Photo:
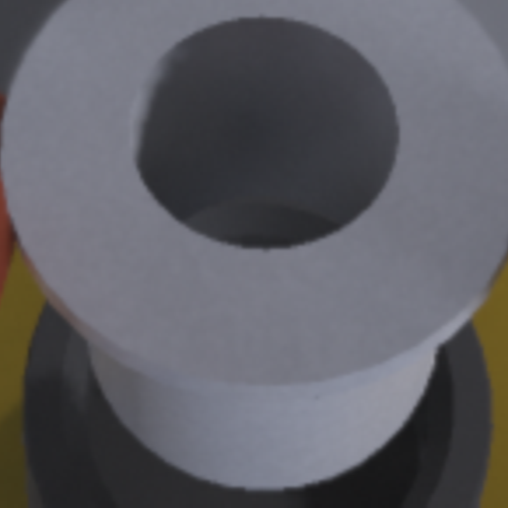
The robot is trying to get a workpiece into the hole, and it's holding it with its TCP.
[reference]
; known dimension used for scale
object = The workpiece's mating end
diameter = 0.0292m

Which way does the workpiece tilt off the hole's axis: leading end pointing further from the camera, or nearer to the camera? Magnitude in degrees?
Nearer, 0.3°

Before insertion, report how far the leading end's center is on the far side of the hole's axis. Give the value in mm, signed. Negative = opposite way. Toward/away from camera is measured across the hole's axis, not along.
-0.2

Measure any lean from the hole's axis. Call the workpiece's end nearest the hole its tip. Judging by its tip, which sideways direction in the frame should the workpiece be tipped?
Left

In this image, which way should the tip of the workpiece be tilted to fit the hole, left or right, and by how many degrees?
Left, 2.0 degrees
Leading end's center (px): (261, 305)
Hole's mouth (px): (257, 381)
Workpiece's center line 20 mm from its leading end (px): (263, 155)
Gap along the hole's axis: 12.2 mm
